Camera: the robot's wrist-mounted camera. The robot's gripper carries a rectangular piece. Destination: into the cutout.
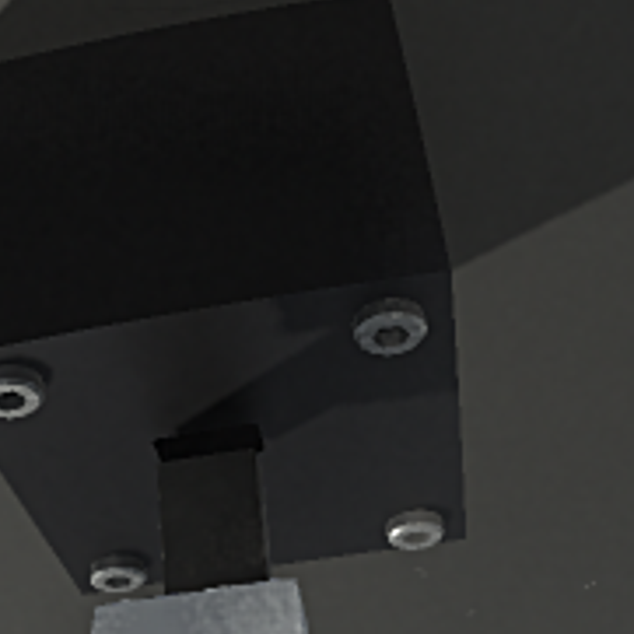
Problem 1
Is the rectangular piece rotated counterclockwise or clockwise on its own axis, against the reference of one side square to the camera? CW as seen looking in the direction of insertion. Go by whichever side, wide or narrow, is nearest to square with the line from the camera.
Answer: counterclockwise
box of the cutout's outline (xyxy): [150, 422, 266, 468]
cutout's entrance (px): (209, 445)
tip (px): (209, 468)
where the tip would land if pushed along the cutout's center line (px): (207, 444)
